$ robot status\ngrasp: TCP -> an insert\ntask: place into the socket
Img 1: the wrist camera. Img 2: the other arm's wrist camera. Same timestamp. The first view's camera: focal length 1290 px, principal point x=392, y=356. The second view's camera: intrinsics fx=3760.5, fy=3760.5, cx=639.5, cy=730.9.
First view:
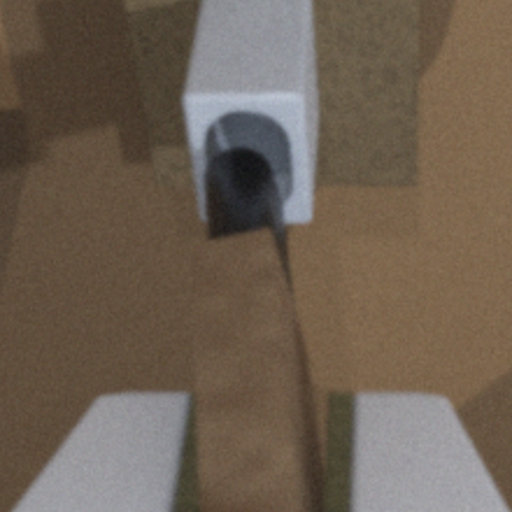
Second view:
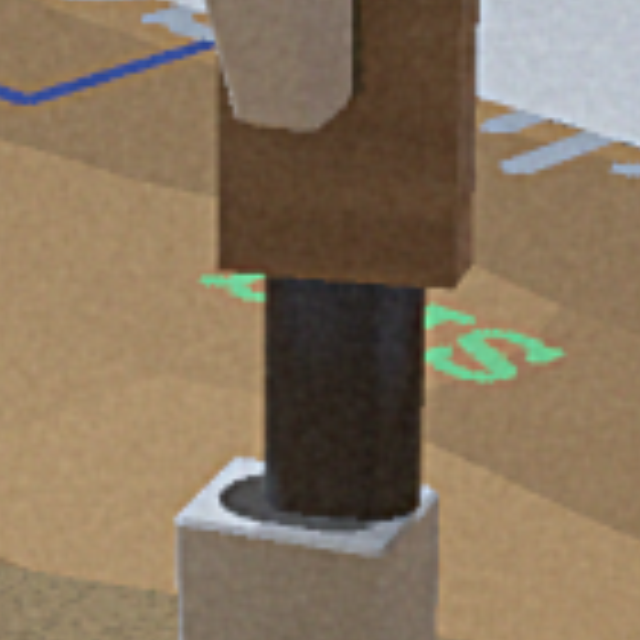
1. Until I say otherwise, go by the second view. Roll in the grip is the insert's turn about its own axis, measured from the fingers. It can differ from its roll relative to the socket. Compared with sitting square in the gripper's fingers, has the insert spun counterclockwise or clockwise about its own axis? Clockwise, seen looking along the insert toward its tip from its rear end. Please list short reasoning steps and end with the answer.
Across its tip, its midline runs from x=267, y=498 to x=416, y=510
Square in the fingers, that would run from x=271, y=494 to x=412, y=513
So it's rolled about 9° counterclockwise
Answer: counterclockwise

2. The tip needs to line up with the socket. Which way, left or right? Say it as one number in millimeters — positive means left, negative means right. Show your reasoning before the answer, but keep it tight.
Tip at x=341, y=504, socket at x=307, y=502
Gap along the axis ≈ 0.5 mm
Pushed straight in, it lands at x=341, y=512
Its miss has a component of 34.0 px right
Scale that way ≈ 16.22 px/mm
Offset = 34.0 / 16.22 = 2.1 mm
Answer: +2.1

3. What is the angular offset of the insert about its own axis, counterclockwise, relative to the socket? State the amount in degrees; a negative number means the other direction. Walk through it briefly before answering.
Across its tip, its midline runs from x=267, y=498 to x=416, y=510
Matched to the socket, that would run from x=271, y=495 to x=412, y=513
So it's rolled about 9° counterclockwise
Answer: +9

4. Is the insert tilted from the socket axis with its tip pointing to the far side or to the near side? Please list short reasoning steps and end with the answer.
Tip at x=341, y=504
20 mm back along its center line: x=346, y=184
If it were straight, that would be at x=339, y=197
The difference has a component of 15.5 px to the far side
At about 5.91 px/mm, that's 15.5 / 5.91 = 2.6 mm
Its rear end leans asin(2.6 / 20) = 7° that way, so its tip points to the near side
Answer: near side

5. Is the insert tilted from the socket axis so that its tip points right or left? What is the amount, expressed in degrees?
1° left

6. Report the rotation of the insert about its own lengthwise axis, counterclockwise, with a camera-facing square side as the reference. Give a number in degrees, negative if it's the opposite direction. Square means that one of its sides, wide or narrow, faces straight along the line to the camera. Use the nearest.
-12

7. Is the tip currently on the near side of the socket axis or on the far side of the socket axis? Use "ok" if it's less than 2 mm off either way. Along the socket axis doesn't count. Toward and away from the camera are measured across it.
ok
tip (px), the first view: x=244, y=191
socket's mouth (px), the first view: x=249, y=164
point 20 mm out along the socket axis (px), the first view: x=229, y=327
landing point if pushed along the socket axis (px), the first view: x=244, y=187

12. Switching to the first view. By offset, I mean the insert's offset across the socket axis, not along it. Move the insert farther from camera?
No

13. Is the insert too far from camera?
Yes
